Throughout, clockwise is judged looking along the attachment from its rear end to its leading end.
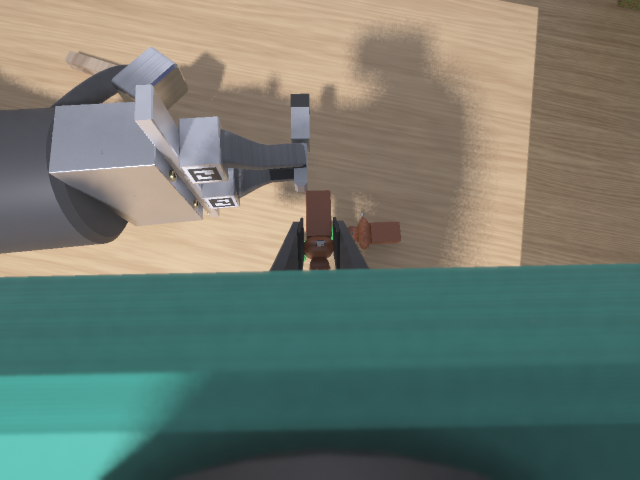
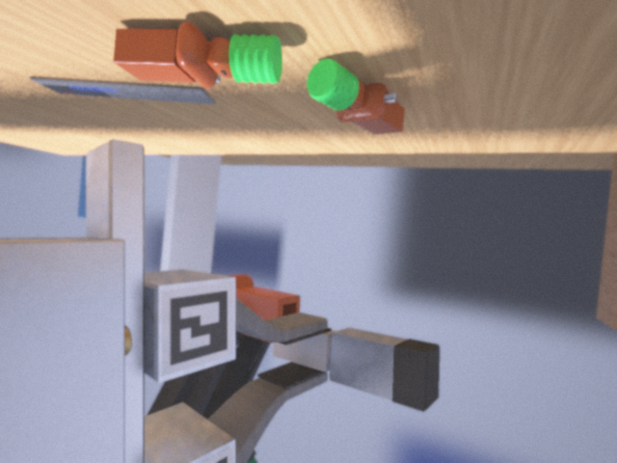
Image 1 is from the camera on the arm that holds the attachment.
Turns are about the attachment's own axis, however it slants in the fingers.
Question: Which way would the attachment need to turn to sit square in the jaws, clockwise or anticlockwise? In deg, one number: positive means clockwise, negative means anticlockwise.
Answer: -2.8
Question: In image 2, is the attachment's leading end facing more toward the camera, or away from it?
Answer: Toward
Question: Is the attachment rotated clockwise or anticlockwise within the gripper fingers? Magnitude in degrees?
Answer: Clockwise, 2.8 degrees
